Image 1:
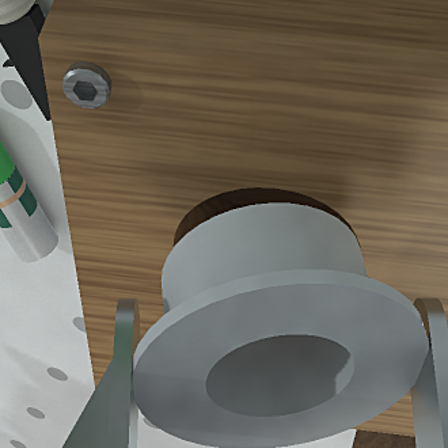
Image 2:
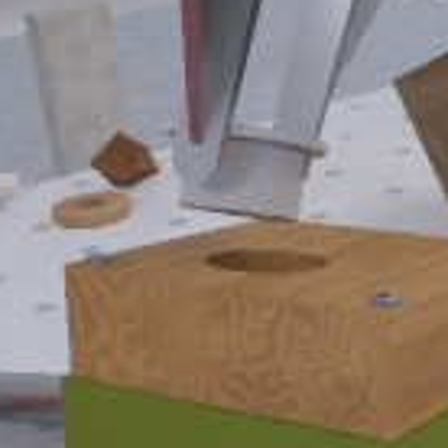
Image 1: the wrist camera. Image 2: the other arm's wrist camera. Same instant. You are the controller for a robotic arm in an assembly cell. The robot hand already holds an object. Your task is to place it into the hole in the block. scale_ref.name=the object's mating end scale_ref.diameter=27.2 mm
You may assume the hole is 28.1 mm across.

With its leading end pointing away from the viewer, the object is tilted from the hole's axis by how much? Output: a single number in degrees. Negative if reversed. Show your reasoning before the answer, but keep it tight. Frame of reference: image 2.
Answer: If it were straight, the object would be seen about 82° from end-on
It's seen about 93° from end-on
Its rear end leans 93 - 82 = 11° away from the viewer, so its leading end points toward the viewer
Answer: -11

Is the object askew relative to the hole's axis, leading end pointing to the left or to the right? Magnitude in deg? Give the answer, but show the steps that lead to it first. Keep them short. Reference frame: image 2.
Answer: Leading end at (238, 213)
10 mm back along its center line: (243, 167)
If it were straight, that would be at (238, 166)
The difference has a component of 5.1 px to the right
At about 4.5 px/mm, that's 5.1 / 4.5 = 1.1 mm
Its rear end leans asin(1.1 / 10) = 6° that way, so its leading end points to the left
Answer: left, 6°

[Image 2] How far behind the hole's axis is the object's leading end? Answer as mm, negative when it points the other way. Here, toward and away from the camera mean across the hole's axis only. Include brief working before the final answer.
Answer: Image 2: leading end at (238, 213), hole at (266, 260)
Image 1: leading end at (261, 275), hole at (265, 256)
Let g be the gap along the axis, d the offset away from image 2's camera, and s the offset to the right in image 2
s ≈ -6.3 mm
In image 2 it looks 10.2 mm out along the axis: 0.98 g + 0.18 d = 10.2
In image 1 it looks -0.4 mm across the axis (right is positive): 0.84 d + 0.54 s = -0.4
Solving: g = 9.8 mm, d = 3.6 mm
Answer: +3.6
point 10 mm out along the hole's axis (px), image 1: (260, 309)
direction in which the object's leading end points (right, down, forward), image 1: [-0.10, -0.81, 0.58]
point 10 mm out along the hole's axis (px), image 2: (266, 215)
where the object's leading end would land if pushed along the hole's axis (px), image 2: (239, 257)
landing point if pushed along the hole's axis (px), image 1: (267, 222)
